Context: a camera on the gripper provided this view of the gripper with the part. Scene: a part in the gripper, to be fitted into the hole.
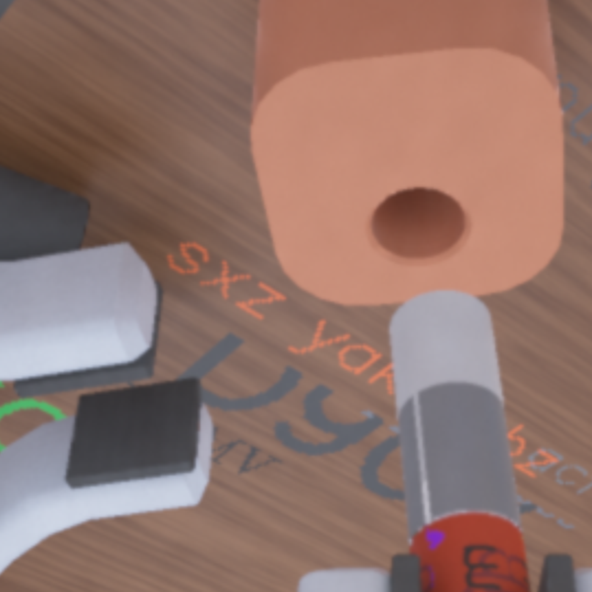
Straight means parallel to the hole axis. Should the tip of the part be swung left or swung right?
It should be swung right.

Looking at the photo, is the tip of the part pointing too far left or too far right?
It's pointing too far left.

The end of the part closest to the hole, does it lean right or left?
It leans left.

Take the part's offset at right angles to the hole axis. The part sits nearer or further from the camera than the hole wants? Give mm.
Nearer, 10.3 mm.

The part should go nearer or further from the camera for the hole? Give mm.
Further, 10.3 mm.

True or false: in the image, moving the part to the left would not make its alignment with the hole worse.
True

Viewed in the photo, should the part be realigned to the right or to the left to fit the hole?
Left
